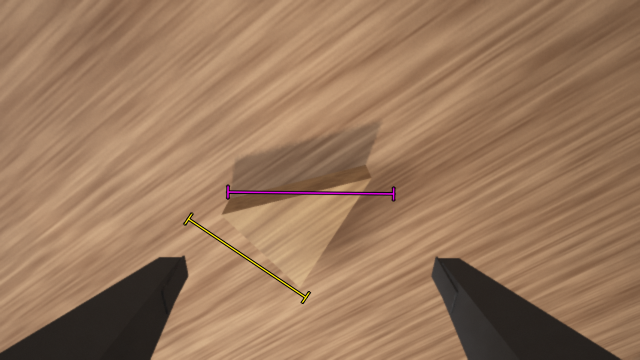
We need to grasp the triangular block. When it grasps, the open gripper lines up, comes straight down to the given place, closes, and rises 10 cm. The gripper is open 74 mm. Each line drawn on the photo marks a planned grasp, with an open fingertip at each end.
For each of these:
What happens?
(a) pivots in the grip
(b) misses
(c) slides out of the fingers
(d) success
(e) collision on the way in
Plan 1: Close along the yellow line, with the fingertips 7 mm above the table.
b
